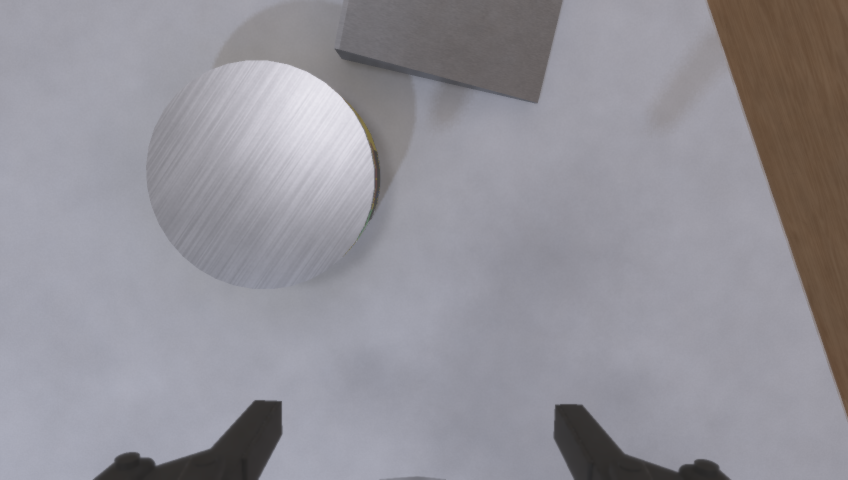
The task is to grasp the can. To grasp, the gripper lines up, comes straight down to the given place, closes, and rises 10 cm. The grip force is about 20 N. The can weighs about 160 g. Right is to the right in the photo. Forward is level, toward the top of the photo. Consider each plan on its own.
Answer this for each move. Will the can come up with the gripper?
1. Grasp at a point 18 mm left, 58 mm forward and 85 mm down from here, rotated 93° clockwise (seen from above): No.
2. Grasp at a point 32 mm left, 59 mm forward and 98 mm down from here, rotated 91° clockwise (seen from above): No.
